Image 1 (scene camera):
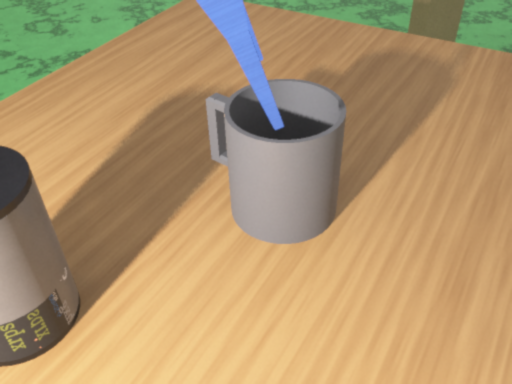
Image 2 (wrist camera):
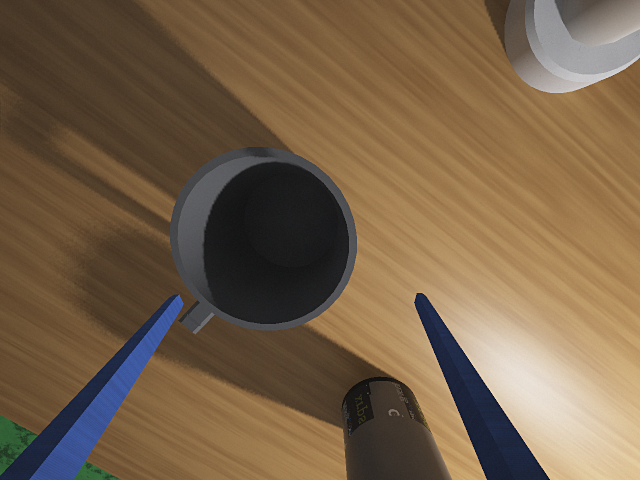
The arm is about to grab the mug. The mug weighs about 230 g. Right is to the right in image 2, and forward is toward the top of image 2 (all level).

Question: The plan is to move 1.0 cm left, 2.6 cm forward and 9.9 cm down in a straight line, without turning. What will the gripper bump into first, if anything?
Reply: The mug
